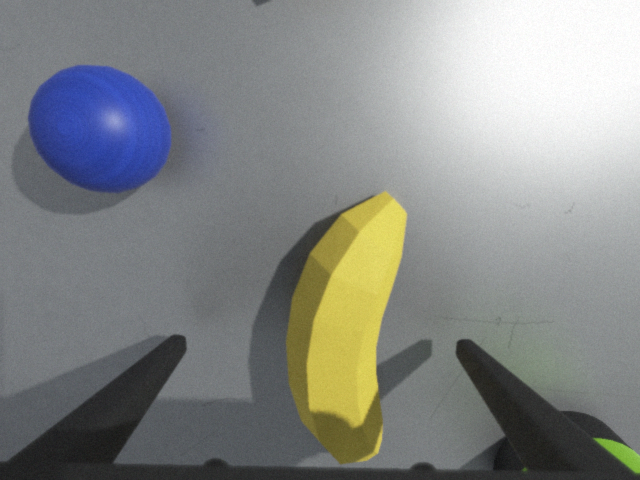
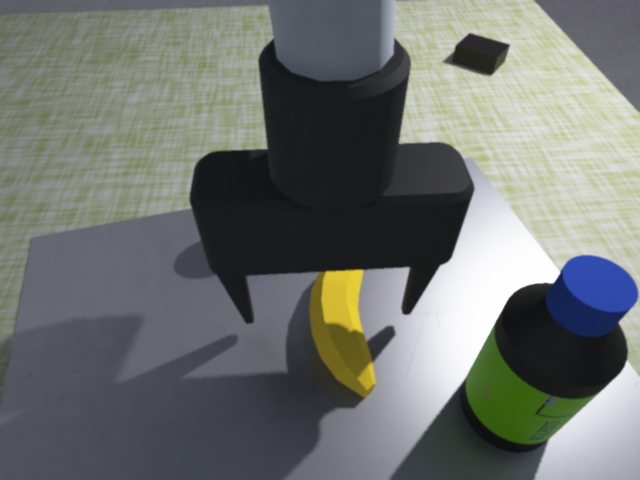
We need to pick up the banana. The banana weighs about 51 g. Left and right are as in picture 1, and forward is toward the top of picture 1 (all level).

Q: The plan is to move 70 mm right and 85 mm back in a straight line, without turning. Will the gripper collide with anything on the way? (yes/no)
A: yes
